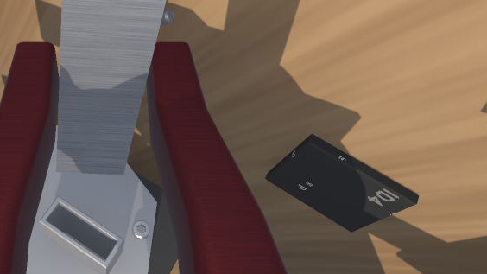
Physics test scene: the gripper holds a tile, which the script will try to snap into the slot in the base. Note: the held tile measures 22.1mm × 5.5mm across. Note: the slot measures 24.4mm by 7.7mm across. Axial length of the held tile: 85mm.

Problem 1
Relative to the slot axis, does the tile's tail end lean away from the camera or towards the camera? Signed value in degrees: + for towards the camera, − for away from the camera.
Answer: -7
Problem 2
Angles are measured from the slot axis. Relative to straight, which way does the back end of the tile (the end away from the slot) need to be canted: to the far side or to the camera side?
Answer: Camera side
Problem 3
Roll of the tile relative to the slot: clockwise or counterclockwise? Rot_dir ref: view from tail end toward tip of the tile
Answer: counterclockwise
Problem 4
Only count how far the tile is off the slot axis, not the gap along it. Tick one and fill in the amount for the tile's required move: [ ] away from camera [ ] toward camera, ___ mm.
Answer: Toward camera, 15.8 mm
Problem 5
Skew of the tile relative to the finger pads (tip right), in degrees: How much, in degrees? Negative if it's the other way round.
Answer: -5
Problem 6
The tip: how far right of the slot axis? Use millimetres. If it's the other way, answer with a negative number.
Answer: 4.8
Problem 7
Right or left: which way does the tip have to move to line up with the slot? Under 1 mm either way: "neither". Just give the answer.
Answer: left
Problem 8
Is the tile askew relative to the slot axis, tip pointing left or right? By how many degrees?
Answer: left, 6 degrees
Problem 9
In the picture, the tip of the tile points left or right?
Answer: left
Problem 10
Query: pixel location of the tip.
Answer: (90, 166)
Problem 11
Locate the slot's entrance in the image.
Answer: (81, 230)
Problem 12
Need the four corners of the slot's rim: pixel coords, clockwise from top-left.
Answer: (59, 201), (117, 240), (104, 260), (45, 219)
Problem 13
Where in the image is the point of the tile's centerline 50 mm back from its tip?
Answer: (105, 57)
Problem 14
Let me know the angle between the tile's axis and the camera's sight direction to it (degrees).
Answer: 33 degrees
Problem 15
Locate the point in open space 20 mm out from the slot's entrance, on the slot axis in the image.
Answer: (78, 208)
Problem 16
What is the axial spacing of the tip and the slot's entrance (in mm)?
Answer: 14.9 mm
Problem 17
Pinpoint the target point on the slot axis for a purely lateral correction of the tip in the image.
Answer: (79, 214)
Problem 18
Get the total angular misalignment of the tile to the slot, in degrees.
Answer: 9 degrees
